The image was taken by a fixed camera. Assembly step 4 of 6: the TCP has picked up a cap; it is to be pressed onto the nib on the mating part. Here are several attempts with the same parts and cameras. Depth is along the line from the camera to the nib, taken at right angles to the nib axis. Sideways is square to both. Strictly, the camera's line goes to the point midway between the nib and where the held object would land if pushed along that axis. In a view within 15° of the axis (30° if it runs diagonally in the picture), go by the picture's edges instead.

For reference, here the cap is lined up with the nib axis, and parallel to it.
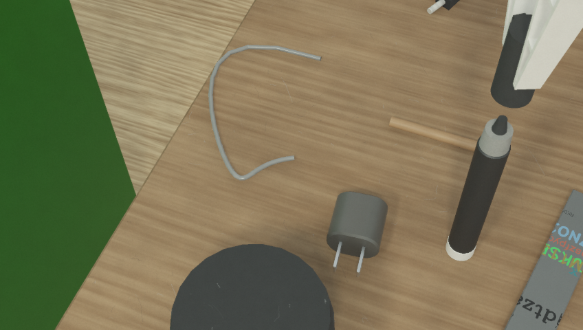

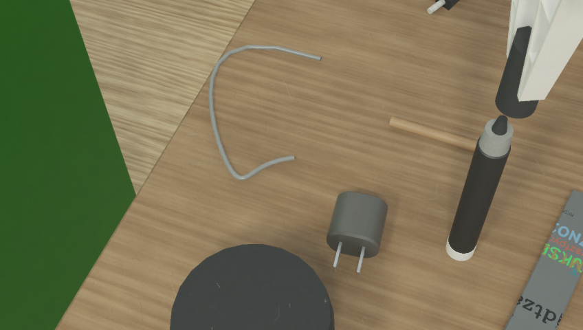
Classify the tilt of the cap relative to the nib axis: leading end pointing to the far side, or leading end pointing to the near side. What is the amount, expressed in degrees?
0°
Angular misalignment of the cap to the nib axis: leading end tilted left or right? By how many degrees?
0°
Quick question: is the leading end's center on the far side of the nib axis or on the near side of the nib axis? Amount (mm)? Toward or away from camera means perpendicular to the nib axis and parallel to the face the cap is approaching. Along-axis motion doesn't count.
far side, 1.6 mm
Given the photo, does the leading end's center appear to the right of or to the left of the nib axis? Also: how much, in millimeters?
right, 3.0 mm
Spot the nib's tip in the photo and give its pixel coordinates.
(502, 118)
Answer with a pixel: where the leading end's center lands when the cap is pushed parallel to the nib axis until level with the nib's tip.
(510, 118)
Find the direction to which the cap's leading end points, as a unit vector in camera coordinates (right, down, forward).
[0.02, 0.58, 0.81]

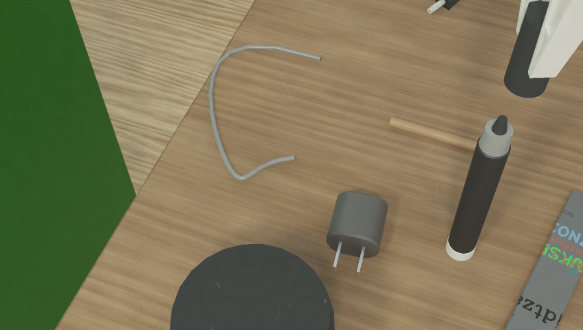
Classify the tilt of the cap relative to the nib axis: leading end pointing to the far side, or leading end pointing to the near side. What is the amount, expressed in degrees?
near side, 2°
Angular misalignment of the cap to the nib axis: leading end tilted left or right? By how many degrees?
left, 1°
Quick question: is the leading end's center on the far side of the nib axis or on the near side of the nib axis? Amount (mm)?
far side, 2.2 mm
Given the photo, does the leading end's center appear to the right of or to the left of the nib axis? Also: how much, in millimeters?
right, 3.8 mm
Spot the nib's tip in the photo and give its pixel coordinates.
(502, 118)
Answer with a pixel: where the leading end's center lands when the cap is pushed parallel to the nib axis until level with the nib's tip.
(512, 117)
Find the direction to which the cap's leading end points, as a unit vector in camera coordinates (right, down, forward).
[0.00, 0.60, 0.80]

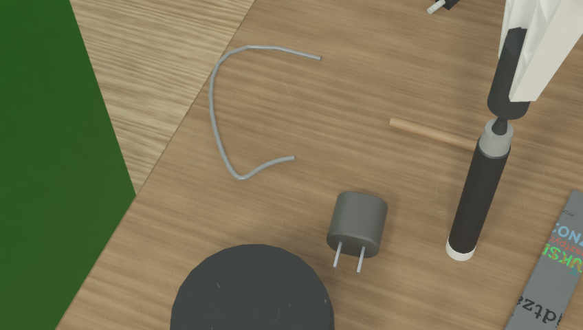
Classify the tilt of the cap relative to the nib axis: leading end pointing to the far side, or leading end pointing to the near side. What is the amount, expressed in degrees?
0°
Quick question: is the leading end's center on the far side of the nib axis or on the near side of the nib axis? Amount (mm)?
far side, 0.2 mm
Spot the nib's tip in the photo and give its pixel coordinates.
(502, 118)
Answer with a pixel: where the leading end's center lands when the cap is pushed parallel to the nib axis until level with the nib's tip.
(502, 118)
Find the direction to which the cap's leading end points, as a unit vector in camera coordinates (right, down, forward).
[0.02, 0.59, 0.81]

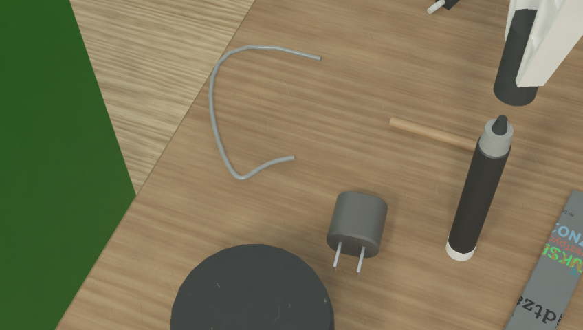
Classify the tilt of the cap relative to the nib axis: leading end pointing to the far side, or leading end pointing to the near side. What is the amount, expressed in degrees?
near side, 3°
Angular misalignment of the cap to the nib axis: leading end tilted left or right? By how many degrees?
right, 1°
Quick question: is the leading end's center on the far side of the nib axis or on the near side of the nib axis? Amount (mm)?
near side, 2.1 mm
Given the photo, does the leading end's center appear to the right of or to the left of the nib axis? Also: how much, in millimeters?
right, 1.0 mm
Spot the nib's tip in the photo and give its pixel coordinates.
(502, 118)
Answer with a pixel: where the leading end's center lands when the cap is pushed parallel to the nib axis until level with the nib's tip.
(503, 122)
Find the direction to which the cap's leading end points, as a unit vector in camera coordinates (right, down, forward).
[0.02, 0.62, 0.78]
